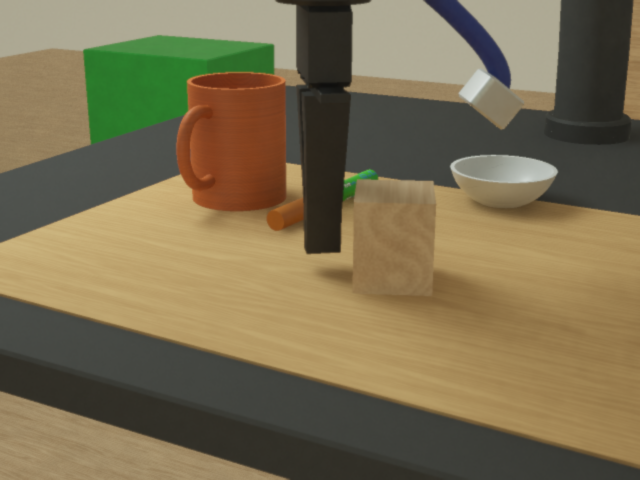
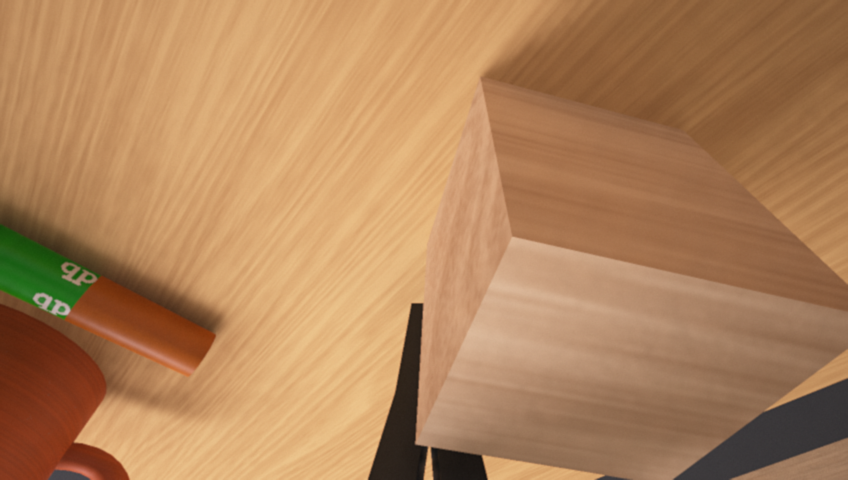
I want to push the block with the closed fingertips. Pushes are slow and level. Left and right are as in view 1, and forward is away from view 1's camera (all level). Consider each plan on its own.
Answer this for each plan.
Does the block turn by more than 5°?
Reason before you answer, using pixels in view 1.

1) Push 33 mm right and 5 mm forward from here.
Center of mass: [393, 236]
Path: [322, 250] to [370, 247]
Looking along the push, its line passes 28 mm left of the center of mass.
Pushing on the left turns it clockwise.
Answer: Yes.

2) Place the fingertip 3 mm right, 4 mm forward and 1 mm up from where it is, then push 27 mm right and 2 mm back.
Center of mass: [393, 236]
Path: [326, 246] to [367, 247]
Looking along the push, its line passes 22 mm left of the center of mass.
Pushing on the left turns it clockwise.
Answer: Yes.

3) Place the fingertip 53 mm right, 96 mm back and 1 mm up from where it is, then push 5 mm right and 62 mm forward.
Center of mass: [393, 236]
Path: [414, 305] to [412, 266]
Looking along the push, its line passes 13 mm right of the center of mass.
Pushing on the right turns it counterclockwise.
Answer: Yes.

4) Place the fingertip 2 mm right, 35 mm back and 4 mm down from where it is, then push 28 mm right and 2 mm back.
Center of mass: [393, 236]
Path: [326, 275] to [370, 276]
Looking along the push, its line passes 17 mm right of the center of mass.
Pushing on the right turns it counterclockwise.
Answer: Yes.

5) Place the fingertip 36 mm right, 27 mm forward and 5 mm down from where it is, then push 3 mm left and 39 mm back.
Center of mass: [393, 236]
Path: [373, 242] to [372, 262]
Looking along the push, its line passes 14 mm right of the center of mass.
Pushing on the right turns it counterclockwise.
Answer: Yes.
